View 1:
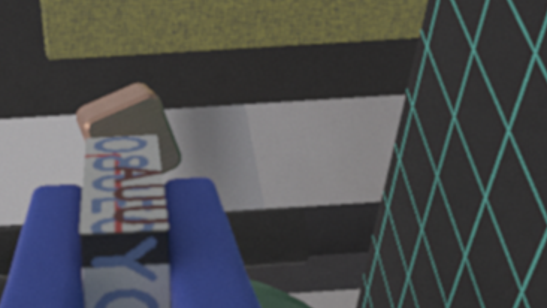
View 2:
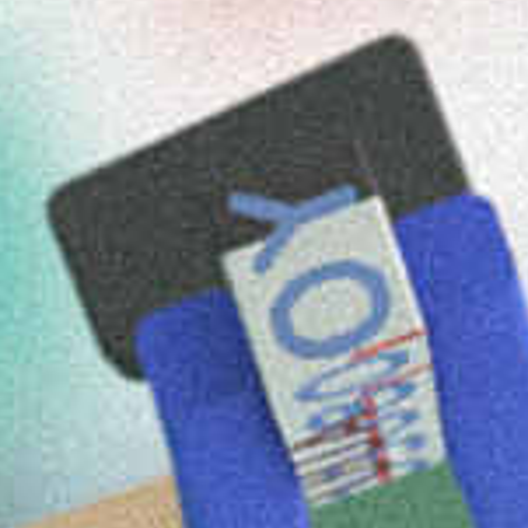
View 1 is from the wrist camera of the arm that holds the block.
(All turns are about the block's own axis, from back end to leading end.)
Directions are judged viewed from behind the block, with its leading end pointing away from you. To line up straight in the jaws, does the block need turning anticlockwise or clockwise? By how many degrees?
0.1° anticlockwise
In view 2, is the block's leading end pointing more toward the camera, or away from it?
Toward
